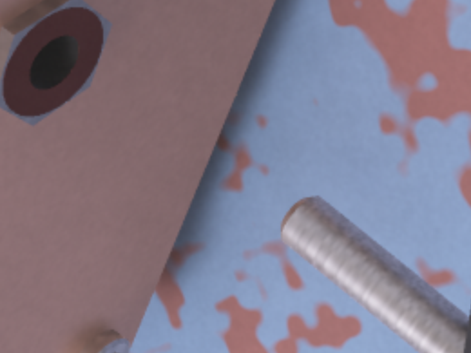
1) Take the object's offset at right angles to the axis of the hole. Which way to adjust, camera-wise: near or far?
Near.
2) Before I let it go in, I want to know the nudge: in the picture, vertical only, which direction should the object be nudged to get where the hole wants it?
Down
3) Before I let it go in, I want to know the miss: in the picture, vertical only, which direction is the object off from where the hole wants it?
Up
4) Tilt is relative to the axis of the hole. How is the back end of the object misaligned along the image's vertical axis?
Tilted down
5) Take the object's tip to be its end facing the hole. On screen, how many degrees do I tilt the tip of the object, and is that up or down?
2°, down
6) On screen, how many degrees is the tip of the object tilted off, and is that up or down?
2°, up
